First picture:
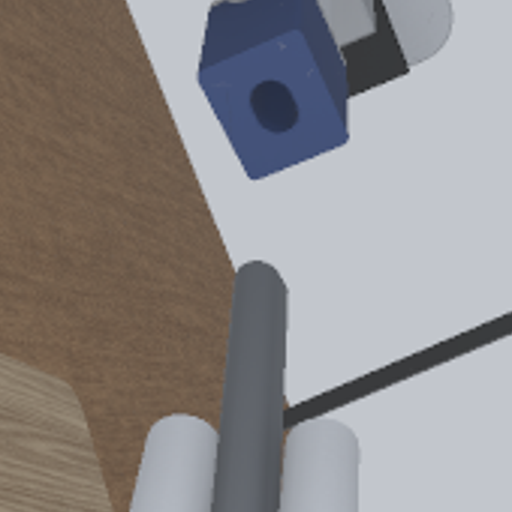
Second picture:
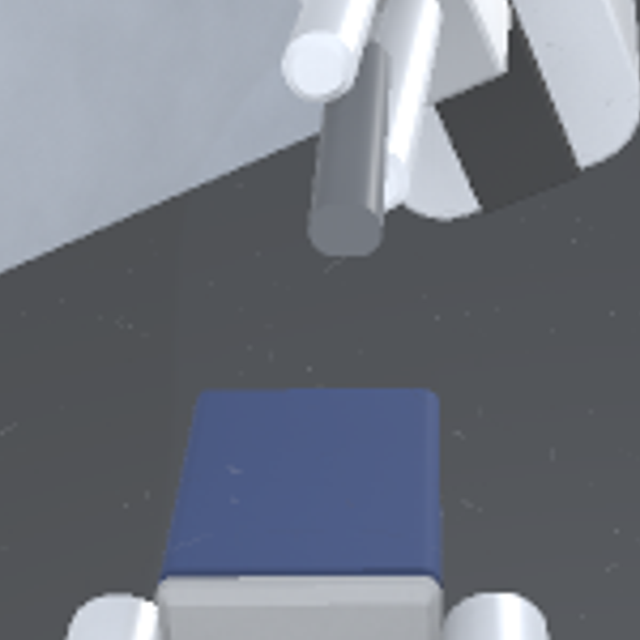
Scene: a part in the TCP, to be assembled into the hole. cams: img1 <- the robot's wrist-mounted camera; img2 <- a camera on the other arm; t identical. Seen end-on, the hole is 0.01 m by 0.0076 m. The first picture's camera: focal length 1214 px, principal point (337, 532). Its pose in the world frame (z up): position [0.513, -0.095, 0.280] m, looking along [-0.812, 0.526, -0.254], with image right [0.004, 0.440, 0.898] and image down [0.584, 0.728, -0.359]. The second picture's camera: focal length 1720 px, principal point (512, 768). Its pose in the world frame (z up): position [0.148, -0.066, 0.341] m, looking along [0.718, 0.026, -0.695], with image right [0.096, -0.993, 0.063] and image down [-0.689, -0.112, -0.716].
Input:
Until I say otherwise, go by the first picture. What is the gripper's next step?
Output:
It's lined up and straight, so push it straight in.

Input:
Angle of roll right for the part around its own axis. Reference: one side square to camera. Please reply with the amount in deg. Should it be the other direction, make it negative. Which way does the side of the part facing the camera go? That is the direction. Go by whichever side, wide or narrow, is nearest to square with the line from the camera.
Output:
-29

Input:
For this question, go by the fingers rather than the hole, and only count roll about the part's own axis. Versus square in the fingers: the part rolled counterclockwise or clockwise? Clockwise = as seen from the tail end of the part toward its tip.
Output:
counterclockwise

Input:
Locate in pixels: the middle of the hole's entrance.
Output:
(274, 108)

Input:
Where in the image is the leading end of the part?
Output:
(261, 287)

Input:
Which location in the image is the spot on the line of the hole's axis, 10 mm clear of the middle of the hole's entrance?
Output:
(272, 133)

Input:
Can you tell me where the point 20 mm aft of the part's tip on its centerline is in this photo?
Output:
(255, 368)

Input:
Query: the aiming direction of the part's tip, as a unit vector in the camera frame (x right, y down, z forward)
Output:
[-0.01, -0.69, 0.72]

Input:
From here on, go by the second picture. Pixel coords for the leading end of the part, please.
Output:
(345, 230)

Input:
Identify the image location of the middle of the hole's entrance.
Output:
(323, 483)

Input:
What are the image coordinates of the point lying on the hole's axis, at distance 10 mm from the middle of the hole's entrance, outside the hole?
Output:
(327, 432)

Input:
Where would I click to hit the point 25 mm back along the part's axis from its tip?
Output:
(352, 154)

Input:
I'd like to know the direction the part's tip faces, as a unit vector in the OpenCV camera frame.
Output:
[0.04, 0.65, -0.76]

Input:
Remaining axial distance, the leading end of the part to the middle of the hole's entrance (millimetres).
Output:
60 mm

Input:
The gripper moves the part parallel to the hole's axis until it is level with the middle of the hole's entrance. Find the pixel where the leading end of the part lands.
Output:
(323, 483)

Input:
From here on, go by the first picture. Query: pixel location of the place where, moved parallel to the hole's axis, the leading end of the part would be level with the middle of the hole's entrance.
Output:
(274, 108)
